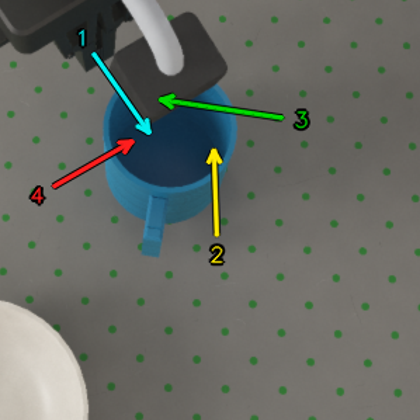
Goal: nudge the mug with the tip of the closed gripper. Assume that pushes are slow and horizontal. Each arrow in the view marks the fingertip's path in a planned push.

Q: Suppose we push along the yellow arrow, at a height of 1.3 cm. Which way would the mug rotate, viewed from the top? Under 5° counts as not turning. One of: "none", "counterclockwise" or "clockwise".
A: counterclockwise
